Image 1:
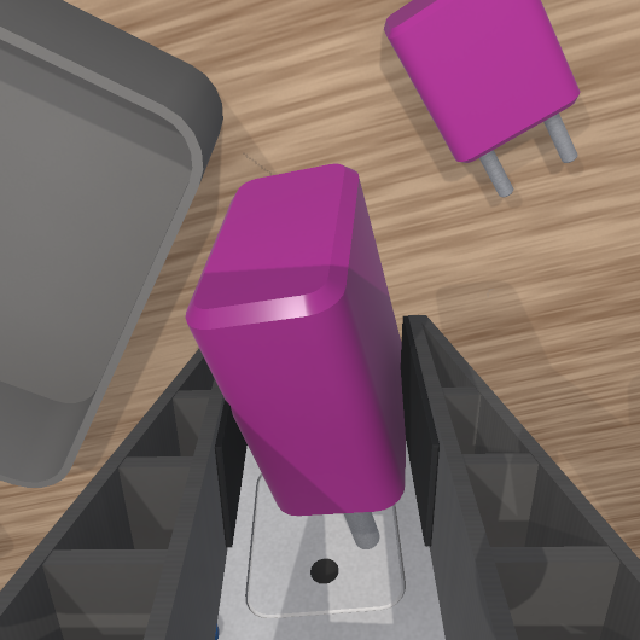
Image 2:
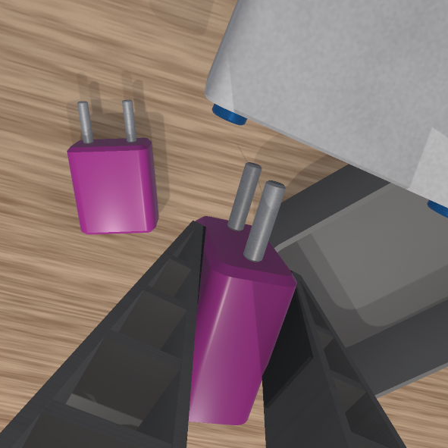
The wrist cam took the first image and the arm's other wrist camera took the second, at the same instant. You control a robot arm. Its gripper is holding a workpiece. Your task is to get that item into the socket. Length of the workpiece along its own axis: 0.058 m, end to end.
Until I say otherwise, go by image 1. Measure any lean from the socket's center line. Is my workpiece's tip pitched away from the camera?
Yes.

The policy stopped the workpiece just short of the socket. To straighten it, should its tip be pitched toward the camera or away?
Its tip should be pitched toward the camera.

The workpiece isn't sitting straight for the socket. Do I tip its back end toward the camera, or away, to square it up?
Away

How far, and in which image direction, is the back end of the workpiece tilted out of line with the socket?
8° to the left

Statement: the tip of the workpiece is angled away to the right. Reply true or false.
true

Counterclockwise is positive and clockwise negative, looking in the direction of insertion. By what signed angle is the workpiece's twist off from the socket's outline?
-7°

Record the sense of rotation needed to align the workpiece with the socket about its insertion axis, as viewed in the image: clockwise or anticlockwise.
anticlockwise

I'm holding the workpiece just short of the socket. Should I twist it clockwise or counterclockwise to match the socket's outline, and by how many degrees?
Counterclockwise, 7 degrees.

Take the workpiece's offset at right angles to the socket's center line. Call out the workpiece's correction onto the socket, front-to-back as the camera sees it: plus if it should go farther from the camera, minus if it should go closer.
+3.5 mm

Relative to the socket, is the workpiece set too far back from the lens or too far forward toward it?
Too far forward toward the lens, 3.5 mm.

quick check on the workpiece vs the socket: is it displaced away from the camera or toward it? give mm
toward the camera, 3.5 mm

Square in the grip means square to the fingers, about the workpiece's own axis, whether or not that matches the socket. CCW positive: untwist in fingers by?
+6°

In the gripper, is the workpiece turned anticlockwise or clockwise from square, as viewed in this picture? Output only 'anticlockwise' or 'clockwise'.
clockwise

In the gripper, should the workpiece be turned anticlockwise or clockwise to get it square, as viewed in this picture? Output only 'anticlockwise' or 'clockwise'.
anticlockwise

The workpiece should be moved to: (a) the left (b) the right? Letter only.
a
